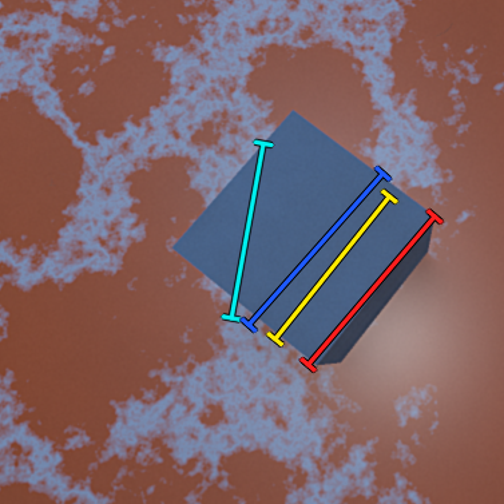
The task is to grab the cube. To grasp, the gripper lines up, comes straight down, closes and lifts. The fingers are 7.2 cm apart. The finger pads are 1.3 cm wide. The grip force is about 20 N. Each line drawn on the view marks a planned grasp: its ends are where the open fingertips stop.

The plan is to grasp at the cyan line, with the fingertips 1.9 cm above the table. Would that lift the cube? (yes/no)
no
